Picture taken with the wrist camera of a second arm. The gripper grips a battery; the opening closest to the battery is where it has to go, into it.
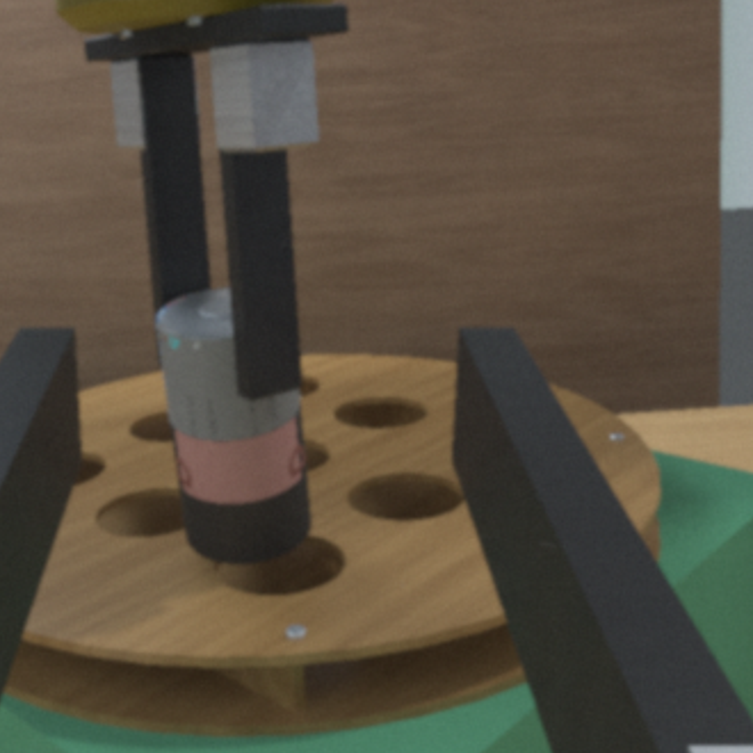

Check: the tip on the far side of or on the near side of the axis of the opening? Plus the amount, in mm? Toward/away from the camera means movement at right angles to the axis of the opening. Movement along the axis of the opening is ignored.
far side, 8.6 mm
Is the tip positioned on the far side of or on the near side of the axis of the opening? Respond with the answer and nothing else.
far side
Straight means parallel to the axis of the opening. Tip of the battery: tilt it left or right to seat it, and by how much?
Left by 2°
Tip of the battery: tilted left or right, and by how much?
Right by 2°
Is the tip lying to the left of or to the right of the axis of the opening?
left
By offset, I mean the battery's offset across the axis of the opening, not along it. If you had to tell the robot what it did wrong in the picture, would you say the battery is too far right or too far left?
I'd say it's too far left.
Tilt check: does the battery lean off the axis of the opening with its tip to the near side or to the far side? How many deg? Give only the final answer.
far side, 8°
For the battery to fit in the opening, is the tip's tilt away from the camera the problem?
Yes
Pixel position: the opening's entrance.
[280, 562]
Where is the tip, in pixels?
[248, 527]
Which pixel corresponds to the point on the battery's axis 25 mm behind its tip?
[238, 442]
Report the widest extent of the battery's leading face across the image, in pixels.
126 px
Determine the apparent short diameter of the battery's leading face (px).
71 px
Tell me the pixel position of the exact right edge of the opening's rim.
[345, 557]
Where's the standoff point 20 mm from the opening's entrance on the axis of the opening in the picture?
[274, 488]
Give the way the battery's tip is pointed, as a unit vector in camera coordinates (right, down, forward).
[0.10, 0.94, 0.32]
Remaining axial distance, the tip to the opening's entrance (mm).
6.2 mm
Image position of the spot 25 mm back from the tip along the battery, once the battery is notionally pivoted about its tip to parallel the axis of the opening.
[241, 436]
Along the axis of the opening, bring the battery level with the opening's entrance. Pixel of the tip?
[250, 549]
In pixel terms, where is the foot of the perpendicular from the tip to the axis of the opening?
[278, 540]
